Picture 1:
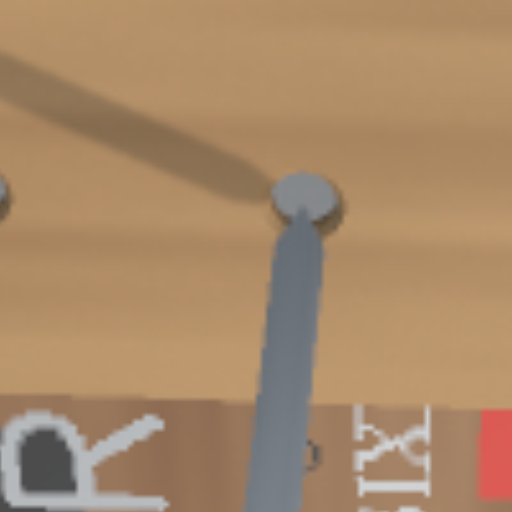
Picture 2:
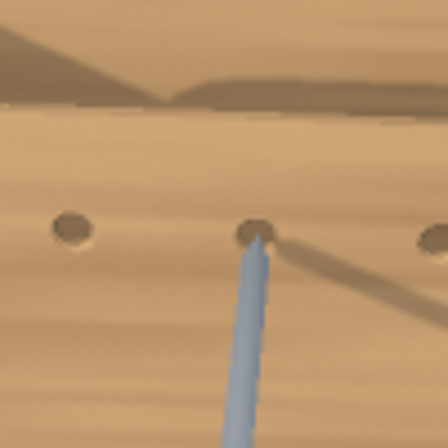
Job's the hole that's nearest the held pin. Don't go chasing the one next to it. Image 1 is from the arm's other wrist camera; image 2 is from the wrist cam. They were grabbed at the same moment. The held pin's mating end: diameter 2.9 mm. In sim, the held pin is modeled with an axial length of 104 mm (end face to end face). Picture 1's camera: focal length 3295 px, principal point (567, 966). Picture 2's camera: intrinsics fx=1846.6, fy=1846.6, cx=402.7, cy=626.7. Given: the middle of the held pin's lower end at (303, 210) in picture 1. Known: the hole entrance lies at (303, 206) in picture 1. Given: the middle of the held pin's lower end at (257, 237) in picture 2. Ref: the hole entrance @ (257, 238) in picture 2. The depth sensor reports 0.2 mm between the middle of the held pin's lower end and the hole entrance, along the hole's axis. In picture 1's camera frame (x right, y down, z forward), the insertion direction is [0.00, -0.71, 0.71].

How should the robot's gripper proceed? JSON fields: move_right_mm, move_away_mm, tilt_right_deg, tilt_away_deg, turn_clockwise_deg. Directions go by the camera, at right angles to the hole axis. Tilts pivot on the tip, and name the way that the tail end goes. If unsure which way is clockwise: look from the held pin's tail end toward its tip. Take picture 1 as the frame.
{"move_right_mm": 0.0, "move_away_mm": -0.2, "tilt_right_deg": 0, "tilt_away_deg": 0, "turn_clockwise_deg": 0}
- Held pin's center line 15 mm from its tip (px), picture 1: (288, 357)
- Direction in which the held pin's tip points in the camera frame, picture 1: [0.00, -0.71, 0.71]
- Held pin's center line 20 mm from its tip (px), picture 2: (246, 350)
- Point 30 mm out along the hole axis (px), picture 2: (241, 414)
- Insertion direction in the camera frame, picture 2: [0.00, -0.71, 0.71]
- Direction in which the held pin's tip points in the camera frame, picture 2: [0.00, -0.71, 0.71]
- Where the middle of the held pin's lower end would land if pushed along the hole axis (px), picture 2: (257, 236)
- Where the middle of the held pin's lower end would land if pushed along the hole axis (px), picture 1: (303, 209)
